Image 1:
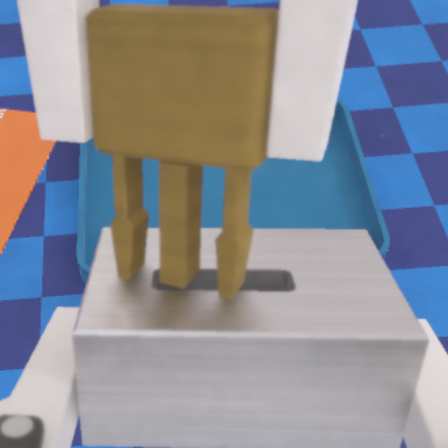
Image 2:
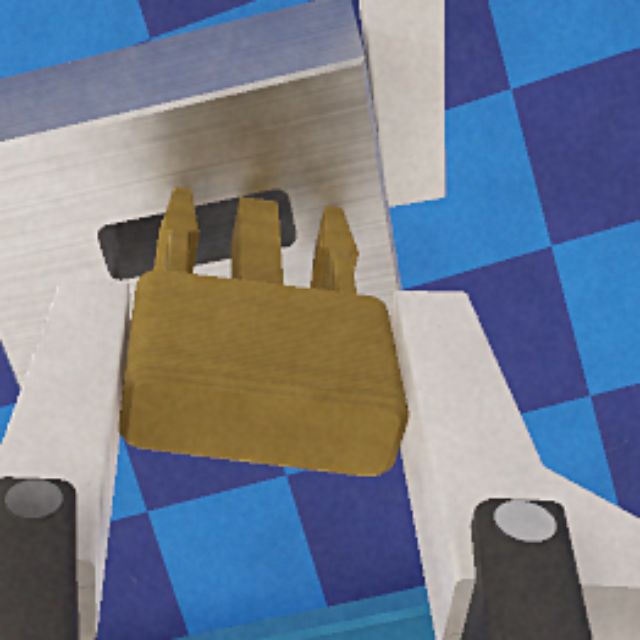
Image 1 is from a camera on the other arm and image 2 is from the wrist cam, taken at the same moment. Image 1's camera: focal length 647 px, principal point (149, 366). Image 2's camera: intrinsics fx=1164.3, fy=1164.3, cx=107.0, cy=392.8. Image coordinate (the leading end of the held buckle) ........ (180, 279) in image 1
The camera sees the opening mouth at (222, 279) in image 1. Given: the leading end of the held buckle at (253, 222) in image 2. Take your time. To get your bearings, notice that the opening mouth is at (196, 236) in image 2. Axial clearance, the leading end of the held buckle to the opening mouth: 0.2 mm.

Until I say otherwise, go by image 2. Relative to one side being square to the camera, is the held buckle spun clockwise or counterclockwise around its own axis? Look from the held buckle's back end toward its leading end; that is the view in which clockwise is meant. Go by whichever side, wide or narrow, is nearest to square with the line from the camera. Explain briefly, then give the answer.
Across its leading end, its midline runs from (169, 212) to (337, 233)
Square to the camera, that would run from (169, 227) to (339, 217)
So it's rolled about 12° clockwise
Answer: Clockwise
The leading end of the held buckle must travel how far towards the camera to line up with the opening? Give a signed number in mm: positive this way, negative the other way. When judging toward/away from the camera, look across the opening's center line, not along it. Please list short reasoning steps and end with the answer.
Image 2: leading end at (253, 222), opening at (196, 236)
Image 1: leading end at (180, 279), opening at (222, 279)
Let g be the gap along the axis, d the offset away from image 2's camera, and s the offset to the right in image 2
s ≈ 7.1 mm
In image 2 it looks -2.0 mm out along the axis: 0.48 g + 0.87 d - 0.04 s = -2.0
In image 1 it looks -0.2 mm out along the axis: 0.89 g + 0.45 d + 0.07 s = -0.2
Solving: g = 0.3 mm, d = -2.1 mm
Answer: -2.1
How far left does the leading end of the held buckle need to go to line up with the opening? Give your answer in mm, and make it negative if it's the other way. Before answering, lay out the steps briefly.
Leading end at (253, 222), opening at (196, 236)
Gap along the axis ≈ 0.2 mm
Pushed straight in, it lands at (253, 221)
Its miss has a component of 57.2 px right
Scale that way ≈ 8.02 px/mm
Offset = 57.2 / 8.02 = 7.1 mm
Answer: 7.1
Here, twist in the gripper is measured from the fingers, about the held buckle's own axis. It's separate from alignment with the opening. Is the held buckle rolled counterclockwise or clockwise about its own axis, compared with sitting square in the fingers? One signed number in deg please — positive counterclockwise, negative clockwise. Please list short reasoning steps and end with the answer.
Across its leading end, its midline runs from (169, 212) to (337, 233)
Square in the fingers, that would run from (169, 220) to (339, 225)
So it's rolled about 6° clockwise
Answer: -6
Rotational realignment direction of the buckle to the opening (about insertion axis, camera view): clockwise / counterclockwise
counterclockwise
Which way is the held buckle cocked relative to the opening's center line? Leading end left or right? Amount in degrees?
0°
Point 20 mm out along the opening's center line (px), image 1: (229, 164)
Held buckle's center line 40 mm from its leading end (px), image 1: (183, 19)
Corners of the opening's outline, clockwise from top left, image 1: (153, 268), (290, 269), (297, 292), (150, 290)
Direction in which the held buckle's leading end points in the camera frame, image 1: [0.02, 0.82, 0.57]
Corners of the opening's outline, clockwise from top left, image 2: (93, 227), (286, 186), (299, 244), (111, 282)
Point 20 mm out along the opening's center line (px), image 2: (191, 323)
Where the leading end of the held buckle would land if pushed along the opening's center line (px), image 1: (180, 280)
